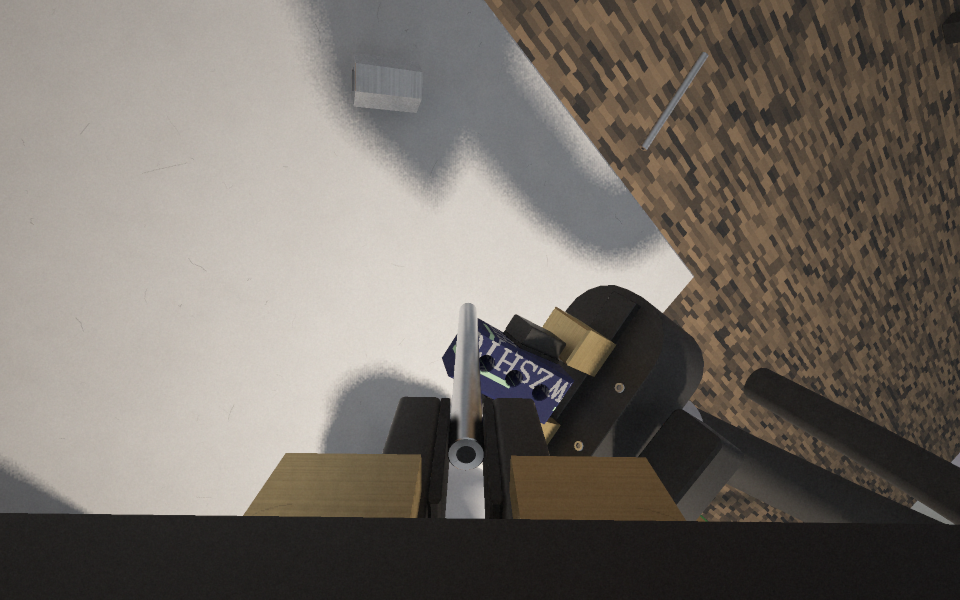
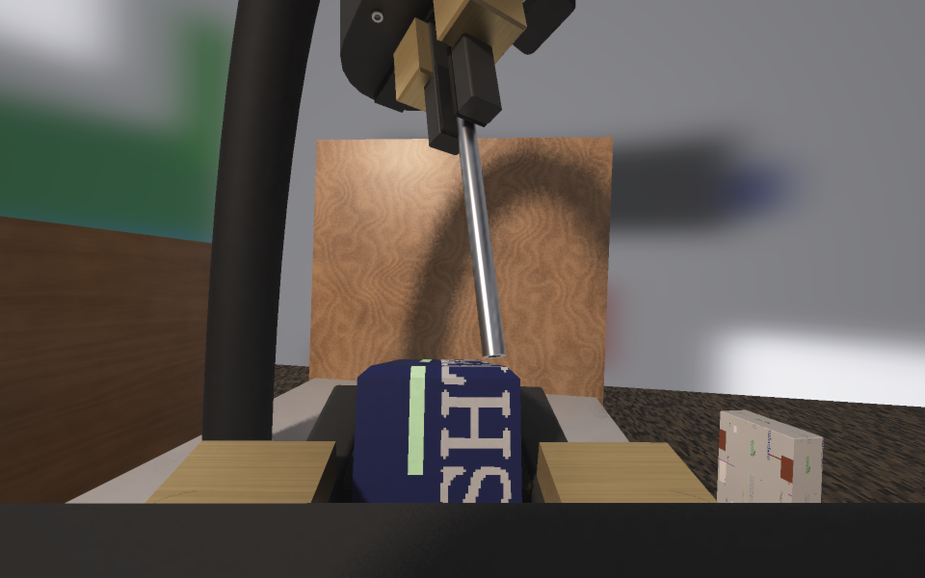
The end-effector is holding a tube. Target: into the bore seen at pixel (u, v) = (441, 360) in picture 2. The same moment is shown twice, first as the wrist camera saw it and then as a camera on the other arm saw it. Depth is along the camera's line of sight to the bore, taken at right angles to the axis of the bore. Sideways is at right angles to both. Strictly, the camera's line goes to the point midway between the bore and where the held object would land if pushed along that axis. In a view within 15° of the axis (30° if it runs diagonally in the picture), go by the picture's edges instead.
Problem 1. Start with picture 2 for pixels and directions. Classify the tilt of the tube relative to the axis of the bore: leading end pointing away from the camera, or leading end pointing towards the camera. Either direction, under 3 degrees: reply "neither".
Towards

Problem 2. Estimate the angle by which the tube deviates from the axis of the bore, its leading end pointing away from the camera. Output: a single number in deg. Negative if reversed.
-10

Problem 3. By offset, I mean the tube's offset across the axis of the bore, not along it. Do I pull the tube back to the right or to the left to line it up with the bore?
left

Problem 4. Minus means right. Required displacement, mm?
13.4 mm

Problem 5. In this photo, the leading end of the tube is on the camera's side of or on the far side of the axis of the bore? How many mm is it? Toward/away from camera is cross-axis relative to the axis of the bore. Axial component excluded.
19.3 mm to the far side

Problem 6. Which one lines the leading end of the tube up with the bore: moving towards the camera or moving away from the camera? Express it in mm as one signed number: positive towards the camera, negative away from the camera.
19.3

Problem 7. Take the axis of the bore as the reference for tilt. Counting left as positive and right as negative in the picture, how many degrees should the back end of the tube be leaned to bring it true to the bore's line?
-6°

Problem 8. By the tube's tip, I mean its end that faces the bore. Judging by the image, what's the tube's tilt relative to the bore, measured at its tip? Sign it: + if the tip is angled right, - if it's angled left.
6°
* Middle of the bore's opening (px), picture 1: (485, 363)
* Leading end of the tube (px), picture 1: (468, 311)
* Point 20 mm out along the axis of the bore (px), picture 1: (499, 386)
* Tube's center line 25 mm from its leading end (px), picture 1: (467, 333)
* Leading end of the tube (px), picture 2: (494, 356)
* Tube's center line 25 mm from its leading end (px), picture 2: (484, 273)
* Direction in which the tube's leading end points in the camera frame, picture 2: [0.09, 0.94, -0.33]
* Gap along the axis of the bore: 0.8 mm
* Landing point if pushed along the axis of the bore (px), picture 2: (494, 359)
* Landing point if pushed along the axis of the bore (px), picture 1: (467, 310)

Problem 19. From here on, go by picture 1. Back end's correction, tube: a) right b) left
a

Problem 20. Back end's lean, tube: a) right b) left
b
